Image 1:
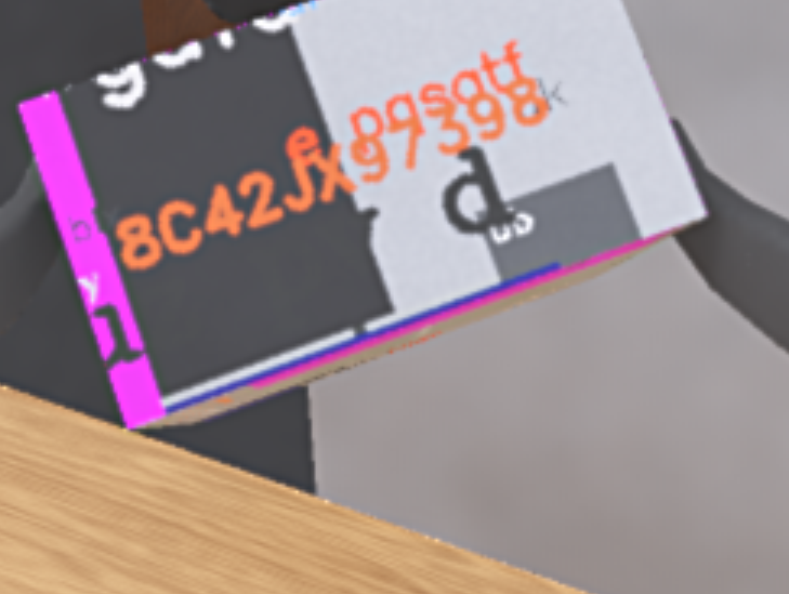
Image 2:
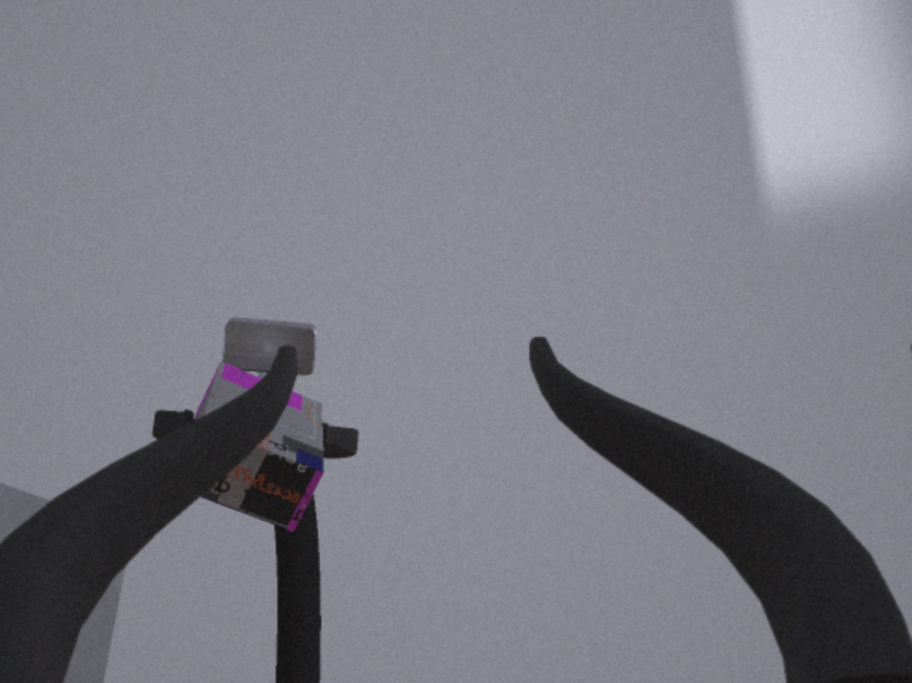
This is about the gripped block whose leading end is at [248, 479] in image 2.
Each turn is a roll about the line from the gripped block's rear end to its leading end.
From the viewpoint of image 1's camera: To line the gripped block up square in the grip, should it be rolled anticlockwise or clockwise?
Clockwise
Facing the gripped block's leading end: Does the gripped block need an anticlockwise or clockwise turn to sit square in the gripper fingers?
Anticlockwise
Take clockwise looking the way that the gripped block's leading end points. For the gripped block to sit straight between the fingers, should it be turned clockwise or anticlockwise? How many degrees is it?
18.1° clockwise
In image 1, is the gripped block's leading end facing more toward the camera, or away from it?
Away
